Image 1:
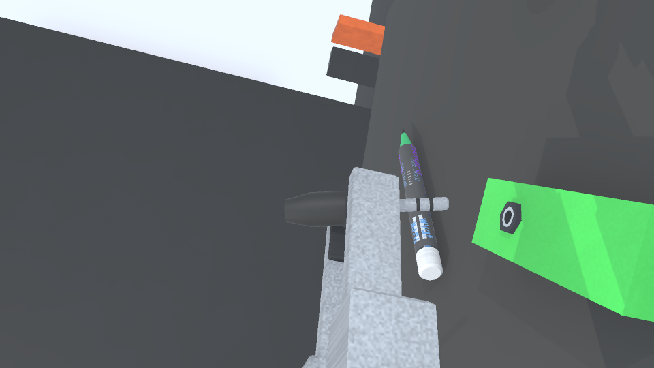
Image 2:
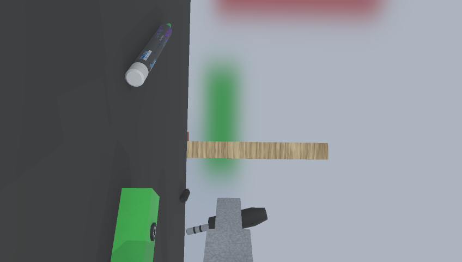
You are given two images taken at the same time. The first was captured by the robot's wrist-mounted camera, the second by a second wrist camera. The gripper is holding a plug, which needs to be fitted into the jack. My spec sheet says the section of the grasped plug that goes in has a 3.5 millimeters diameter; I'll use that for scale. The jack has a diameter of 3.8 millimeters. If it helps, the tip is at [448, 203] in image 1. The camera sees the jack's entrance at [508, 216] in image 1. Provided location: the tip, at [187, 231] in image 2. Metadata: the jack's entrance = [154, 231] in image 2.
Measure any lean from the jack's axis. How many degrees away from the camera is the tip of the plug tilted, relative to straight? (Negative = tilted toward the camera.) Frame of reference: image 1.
-12°

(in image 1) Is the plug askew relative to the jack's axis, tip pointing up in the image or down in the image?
up

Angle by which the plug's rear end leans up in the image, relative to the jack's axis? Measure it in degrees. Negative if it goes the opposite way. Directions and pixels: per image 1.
-16

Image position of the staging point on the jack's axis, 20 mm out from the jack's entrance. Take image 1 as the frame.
[439, 201]

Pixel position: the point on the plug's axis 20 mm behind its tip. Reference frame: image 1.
[374, 206]

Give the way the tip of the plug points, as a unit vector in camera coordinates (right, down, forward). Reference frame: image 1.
[1.00, -0.05, -0.06]

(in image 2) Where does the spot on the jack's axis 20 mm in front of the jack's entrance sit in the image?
[191, 232]

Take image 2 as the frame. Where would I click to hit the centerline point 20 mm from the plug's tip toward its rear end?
[221, 223]

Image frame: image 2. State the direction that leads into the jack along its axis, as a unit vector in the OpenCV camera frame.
[-1.00, -0.01, -0.01]

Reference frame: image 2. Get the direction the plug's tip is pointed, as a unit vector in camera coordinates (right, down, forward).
[-0.95, 0.27, 0.17]

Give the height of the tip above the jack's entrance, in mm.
18

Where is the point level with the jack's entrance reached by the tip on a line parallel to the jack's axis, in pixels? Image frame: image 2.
[154, 231]

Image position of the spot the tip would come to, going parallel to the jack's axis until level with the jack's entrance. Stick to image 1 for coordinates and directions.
[507, 216]
